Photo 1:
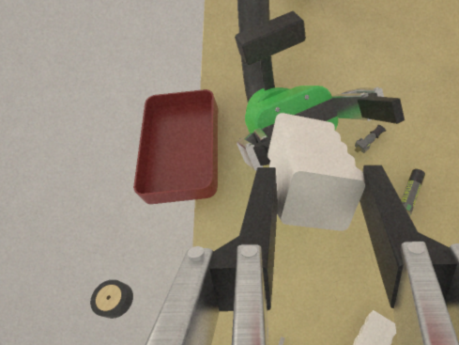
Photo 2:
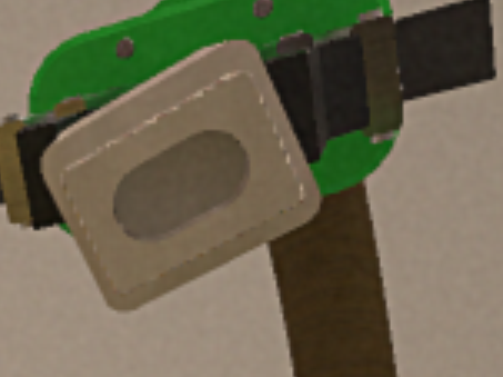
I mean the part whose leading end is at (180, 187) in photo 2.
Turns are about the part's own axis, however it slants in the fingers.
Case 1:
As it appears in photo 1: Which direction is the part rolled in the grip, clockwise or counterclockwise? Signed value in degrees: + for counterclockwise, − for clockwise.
-15.2
